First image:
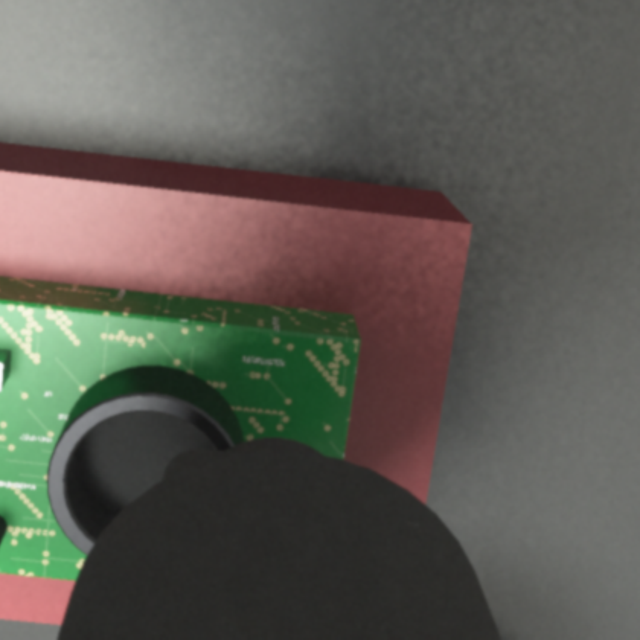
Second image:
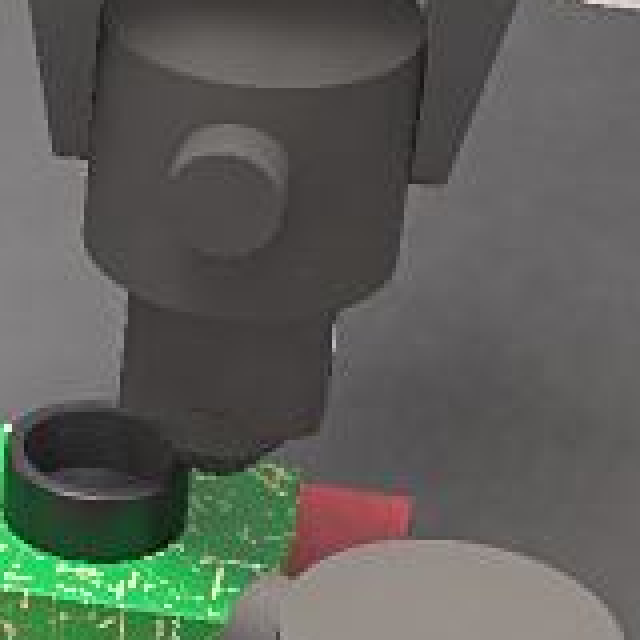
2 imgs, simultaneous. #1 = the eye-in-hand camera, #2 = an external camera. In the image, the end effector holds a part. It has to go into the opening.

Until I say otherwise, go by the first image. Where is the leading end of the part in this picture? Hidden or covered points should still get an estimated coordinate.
(270,488)

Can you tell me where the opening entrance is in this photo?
(145,487)

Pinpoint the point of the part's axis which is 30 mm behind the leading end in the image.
(274,599)

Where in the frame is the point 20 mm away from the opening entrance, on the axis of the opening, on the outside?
(130,555)

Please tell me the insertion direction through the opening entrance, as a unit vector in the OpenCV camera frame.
[0.00, -0.23, 0.97]

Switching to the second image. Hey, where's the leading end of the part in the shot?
(217,455)

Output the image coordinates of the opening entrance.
(98,447)

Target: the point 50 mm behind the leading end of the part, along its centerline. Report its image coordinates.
(245,184)

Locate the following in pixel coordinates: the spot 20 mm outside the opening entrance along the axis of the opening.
(107,342)

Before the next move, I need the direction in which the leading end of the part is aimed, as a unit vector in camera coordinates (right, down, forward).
[-0.01, 0.83, 0.56]

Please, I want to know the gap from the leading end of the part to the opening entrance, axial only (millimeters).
0.4 mm

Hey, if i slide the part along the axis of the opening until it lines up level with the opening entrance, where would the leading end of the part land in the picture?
(217,457)

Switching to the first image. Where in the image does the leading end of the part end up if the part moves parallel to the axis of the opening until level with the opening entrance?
(270,487)

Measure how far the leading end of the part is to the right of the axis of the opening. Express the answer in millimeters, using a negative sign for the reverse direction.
19.2

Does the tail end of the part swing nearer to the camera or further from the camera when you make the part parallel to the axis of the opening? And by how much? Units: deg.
0°

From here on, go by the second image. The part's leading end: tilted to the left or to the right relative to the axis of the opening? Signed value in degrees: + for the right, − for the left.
0
